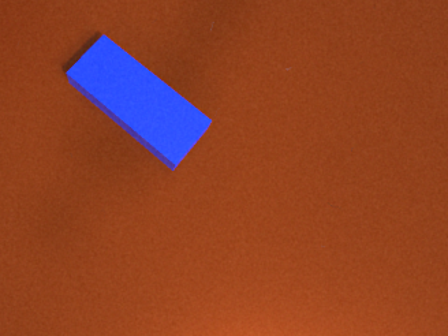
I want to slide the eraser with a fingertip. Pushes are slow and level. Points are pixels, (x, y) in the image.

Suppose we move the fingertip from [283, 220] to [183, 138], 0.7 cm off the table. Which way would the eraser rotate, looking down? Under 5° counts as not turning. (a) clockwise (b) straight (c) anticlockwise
b
